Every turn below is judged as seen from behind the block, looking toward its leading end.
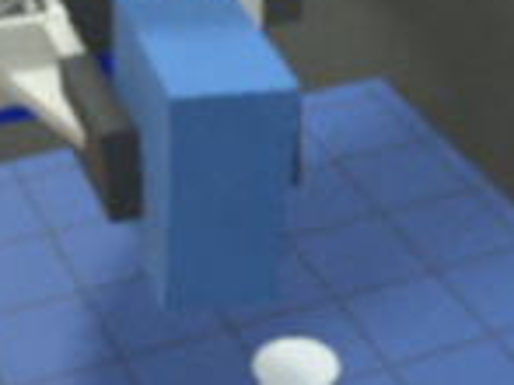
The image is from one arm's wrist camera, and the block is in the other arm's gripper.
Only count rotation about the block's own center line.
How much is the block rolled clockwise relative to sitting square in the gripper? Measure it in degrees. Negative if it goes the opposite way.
-5
